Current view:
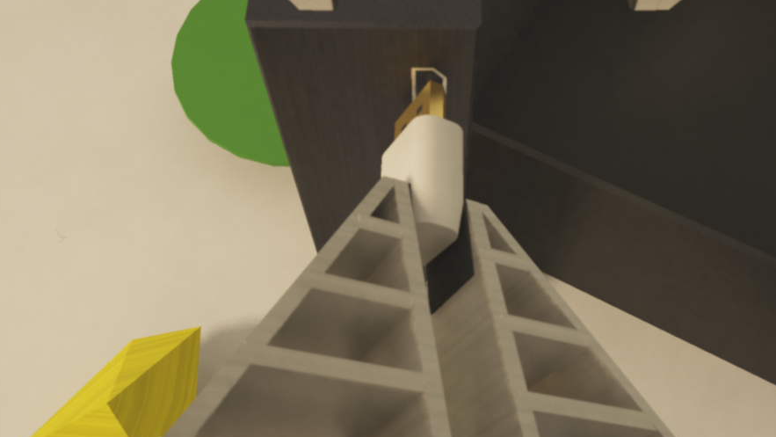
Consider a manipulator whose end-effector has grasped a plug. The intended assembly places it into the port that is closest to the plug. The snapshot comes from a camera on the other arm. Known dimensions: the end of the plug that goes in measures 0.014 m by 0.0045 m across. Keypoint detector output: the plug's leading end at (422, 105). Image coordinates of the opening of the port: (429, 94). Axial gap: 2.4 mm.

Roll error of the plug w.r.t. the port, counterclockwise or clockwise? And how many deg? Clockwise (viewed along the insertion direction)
Clockwise, 29 degrees
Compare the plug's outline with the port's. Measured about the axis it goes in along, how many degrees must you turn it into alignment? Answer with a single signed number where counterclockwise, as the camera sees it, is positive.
+29 degrees
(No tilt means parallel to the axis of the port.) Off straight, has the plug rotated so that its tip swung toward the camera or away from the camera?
Away from the camera
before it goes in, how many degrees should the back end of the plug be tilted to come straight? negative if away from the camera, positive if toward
-4°
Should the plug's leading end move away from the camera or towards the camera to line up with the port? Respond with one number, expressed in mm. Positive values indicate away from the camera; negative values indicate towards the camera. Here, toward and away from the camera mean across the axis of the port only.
0.0
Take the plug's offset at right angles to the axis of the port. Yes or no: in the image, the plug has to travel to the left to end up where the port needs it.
No
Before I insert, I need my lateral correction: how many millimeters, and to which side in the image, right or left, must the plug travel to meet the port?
1.2 mm, right
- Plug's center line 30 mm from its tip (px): (418, 243)
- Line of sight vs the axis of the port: 53 degrees
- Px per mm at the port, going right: 5.3
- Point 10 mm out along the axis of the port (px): (427, 139)
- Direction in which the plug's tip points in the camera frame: [0.03, -0.87, 0.49]
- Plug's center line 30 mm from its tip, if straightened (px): (418, 249)
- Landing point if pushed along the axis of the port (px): (423, 94)
